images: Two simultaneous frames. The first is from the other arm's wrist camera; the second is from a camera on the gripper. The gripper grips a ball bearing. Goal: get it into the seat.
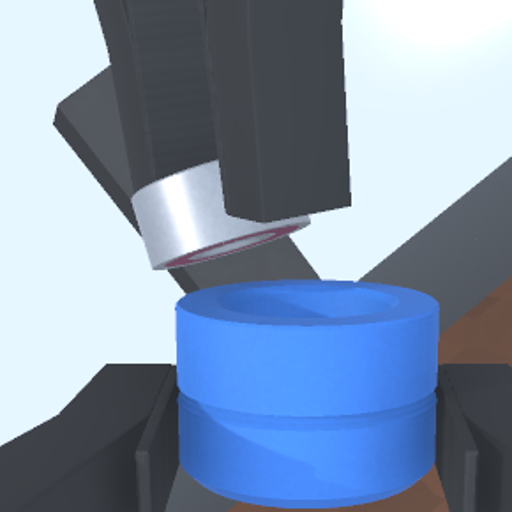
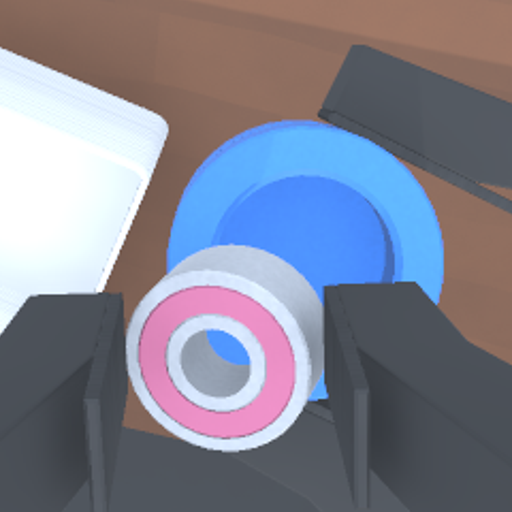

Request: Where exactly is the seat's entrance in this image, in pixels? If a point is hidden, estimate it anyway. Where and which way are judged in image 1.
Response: (307, 300)

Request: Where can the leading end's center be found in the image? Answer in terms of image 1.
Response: (232, 246)

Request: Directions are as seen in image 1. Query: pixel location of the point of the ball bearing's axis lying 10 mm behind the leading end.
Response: (211, 177)

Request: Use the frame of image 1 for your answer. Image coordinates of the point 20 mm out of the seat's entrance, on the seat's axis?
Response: (307, 151)

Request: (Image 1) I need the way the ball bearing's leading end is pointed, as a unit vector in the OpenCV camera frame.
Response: [0.29, 0.96, 0.03]

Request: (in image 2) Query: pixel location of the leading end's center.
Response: (239, 332)

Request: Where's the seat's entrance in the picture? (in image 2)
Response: (305, 266)

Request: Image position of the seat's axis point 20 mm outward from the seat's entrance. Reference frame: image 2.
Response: (317, 292)

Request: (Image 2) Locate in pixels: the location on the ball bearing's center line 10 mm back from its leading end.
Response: (215, 363)

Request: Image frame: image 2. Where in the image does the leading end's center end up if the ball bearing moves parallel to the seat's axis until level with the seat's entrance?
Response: (238, 322)

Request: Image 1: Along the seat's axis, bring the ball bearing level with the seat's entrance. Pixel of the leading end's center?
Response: (232, 294)

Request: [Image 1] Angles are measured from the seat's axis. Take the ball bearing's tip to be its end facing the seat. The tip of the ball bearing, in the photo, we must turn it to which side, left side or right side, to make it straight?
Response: left

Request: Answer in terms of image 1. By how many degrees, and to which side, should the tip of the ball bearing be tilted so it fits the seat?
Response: 16° to the left

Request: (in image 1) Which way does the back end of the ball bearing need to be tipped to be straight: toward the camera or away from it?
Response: The back end needs to be tipped toward the camera.

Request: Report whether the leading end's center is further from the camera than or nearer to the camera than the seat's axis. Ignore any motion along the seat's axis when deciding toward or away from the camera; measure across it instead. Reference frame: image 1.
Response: Further
